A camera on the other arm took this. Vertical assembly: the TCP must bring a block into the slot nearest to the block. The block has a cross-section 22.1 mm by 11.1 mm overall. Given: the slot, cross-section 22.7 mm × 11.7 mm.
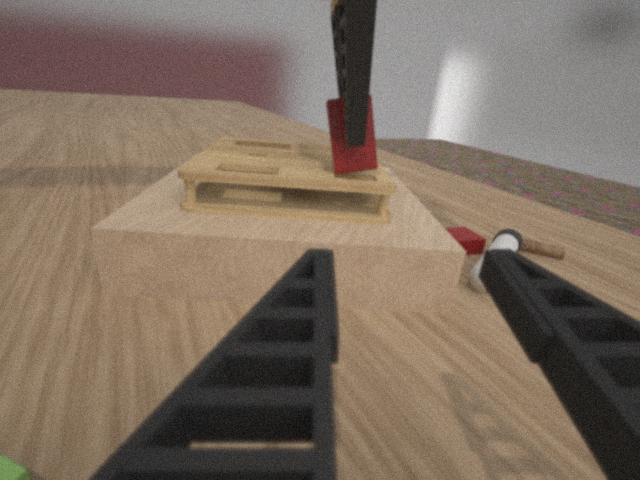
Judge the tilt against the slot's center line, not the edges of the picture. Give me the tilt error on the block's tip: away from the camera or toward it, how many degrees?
Toward the camera, 6°
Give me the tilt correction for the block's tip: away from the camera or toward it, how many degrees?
Away from the camera, 6°
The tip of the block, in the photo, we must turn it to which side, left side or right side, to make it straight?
left
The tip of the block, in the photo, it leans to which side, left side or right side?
right
